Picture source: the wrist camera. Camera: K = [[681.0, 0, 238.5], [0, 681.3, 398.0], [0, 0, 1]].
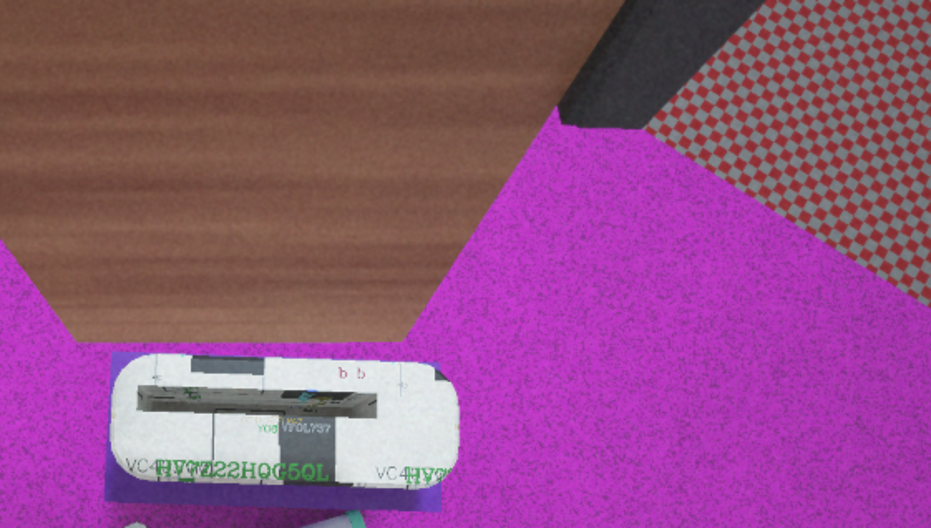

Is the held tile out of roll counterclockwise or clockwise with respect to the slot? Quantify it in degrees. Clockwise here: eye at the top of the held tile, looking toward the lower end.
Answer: Counterclockwise, 1°
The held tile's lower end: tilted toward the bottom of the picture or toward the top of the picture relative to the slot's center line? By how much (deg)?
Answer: Down, 8°
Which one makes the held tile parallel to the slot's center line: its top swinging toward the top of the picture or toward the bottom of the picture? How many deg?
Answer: Down, 8°
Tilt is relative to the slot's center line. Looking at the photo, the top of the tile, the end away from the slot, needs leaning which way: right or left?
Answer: right
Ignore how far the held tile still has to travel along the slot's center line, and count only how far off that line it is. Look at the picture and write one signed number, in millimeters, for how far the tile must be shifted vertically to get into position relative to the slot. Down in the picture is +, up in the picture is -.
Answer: +8.5 mm
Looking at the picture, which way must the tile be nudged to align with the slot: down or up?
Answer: Down
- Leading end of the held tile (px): (239, 327)
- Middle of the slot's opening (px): (257, 401)
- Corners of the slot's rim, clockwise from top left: (137, 384), (377, 392), (377, 418), (136, 411)
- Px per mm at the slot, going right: 4.0
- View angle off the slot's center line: 7°
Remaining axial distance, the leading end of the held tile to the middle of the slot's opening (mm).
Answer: Unclear when looking along the axis: probably 34 to 53 mm. A look from the side would help.
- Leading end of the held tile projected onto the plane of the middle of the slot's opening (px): (234, 368)
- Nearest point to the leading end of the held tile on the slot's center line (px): (270, 373)
